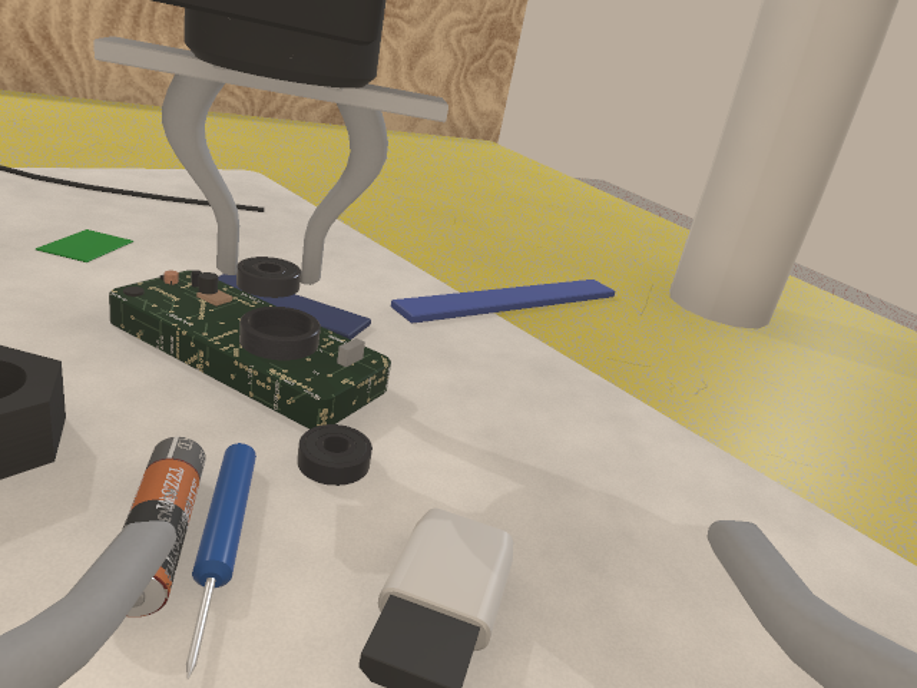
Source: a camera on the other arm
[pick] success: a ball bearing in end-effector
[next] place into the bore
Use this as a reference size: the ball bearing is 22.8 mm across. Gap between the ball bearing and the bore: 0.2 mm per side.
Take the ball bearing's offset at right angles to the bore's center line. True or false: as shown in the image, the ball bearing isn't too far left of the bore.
False
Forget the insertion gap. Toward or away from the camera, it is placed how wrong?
Too far away from the camera
